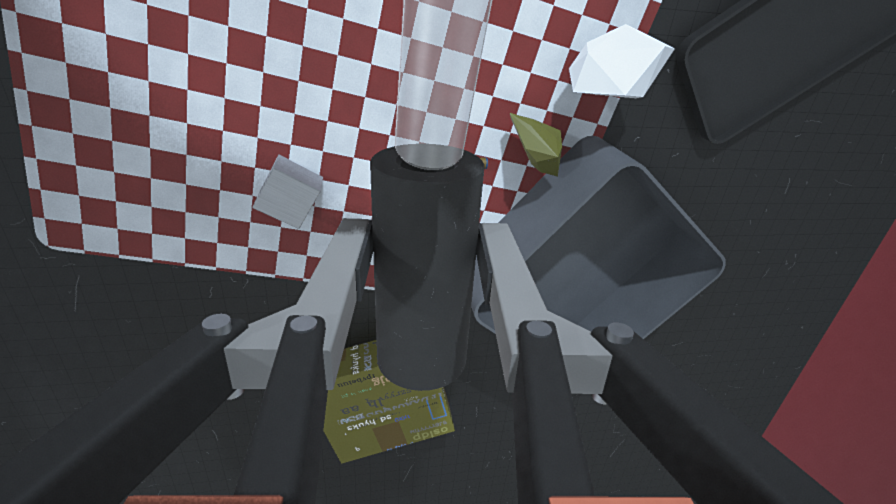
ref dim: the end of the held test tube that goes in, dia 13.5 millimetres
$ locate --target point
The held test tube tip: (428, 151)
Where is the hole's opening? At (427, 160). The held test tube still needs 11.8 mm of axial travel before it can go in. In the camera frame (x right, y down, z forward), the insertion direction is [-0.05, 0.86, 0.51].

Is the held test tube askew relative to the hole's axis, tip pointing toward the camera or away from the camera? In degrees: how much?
Away, 16°

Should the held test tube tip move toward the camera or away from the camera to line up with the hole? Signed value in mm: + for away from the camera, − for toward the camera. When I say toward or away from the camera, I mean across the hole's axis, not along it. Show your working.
Tip at (428, 151), hole at (427, 160)
Gap along the axis ≈ 11.8 mm
Pushed straight in, it lands at (427, 205)
Its miss has a component of 44.3 px toward the camera
Scale that way ≈ 1.61 px/mm
Offset = 44.3 / 1.61 = 27.5 mm
=> 27.5

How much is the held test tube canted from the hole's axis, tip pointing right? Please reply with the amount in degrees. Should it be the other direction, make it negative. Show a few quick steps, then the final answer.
Tip at (428, 151)
20 mm back along its center line: (441, 49)
If it were straight, that would be at (432, 40)
The difference has a component of 9.5 px right
At about 5.89 px/mm, that's 9.5 / 5.89 = 1.6 mm
Its tail end leans asin(1.6 / 20) = 5° that way, so its tip points left
=> -5

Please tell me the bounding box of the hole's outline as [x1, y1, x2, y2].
[400, 152, 454, 170]

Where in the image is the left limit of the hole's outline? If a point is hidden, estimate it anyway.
(400, 159)
